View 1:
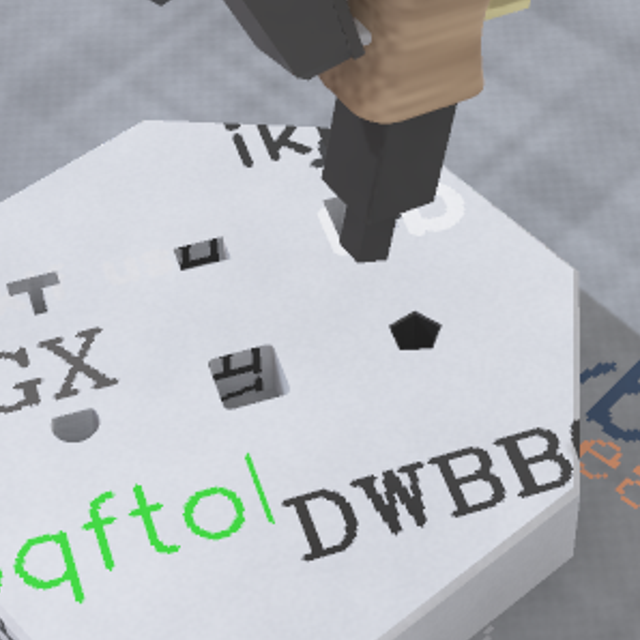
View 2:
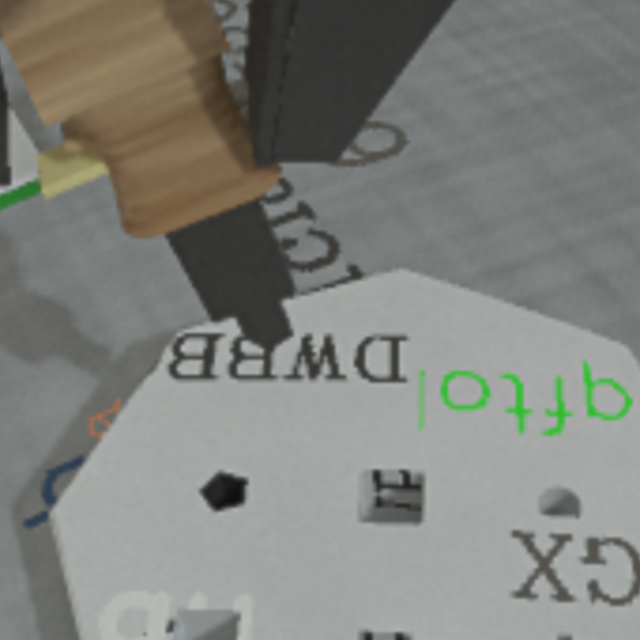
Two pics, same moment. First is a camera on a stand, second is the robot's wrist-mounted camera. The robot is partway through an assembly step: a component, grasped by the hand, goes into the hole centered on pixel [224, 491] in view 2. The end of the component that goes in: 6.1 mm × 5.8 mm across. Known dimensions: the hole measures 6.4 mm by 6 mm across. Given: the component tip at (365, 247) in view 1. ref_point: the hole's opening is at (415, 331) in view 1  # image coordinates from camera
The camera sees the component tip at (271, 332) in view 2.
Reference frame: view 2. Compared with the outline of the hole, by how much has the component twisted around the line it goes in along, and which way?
Anticlockwise, 17°.
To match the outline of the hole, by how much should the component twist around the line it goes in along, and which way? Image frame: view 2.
Clockwise, 17°.
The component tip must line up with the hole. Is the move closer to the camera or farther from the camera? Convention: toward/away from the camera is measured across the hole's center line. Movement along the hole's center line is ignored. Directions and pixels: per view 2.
Closer
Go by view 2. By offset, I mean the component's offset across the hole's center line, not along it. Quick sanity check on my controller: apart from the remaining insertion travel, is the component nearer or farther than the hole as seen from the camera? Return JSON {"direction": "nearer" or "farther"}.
{"direction": "farther"}
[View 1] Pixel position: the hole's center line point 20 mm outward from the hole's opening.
(416, 226)
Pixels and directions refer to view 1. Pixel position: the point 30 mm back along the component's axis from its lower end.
(409, 41)
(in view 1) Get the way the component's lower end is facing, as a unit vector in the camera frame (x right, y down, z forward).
[-0.19, 0.72, 0.67]
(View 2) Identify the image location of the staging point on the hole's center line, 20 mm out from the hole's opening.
(202, 396)
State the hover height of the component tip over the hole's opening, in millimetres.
25.2 mm
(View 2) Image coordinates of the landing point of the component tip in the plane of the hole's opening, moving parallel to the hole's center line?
(289, 458)
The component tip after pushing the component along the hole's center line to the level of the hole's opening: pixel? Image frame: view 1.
(368, 381)
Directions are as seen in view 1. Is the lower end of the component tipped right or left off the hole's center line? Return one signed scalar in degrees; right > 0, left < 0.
-10
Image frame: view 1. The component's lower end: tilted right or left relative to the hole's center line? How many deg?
Left, 10°
